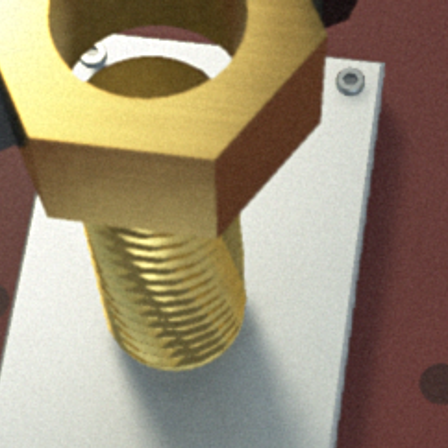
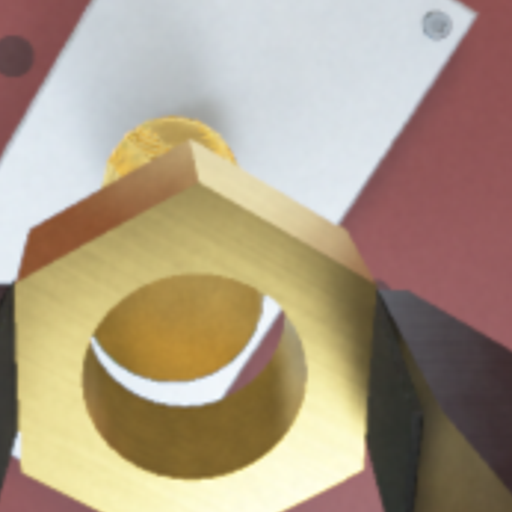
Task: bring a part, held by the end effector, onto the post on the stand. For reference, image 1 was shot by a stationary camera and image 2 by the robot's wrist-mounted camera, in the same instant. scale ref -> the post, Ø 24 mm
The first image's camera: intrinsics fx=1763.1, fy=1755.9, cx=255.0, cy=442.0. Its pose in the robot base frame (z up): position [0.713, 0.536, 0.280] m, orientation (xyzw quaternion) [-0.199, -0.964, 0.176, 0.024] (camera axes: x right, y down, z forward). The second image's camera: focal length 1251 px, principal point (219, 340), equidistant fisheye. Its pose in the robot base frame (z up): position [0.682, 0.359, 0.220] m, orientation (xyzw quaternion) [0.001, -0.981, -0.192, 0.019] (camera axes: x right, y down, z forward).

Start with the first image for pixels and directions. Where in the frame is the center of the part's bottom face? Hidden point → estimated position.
(155, 103)

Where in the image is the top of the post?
(147, 125)

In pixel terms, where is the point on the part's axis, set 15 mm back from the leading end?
(149, 38)

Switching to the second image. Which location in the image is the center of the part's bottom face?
(186, 314)

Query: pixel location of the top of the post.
(173, 302)

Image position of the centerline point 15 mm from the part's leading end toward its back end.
(192, 361)

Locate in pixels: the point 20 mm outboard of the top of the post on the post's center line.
(173, 365)

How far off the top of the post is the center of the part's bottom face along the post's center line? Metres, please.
0.004 m

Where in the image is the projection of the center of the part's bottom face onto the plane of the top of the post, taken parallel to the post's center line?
(186, 302)

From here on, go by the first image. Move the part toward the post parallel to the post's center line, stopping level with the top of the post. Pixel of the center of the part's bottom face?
(158, 120)

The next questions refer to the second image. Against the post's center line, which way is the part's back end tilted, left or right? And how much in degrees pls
2° right

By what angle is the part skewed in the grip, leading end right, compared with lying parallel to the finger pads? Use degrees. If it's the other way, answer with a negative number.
-3

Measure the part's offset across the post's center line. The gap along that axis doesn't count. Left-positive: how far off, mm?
-2 mm

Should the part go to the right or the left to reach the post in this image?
The left
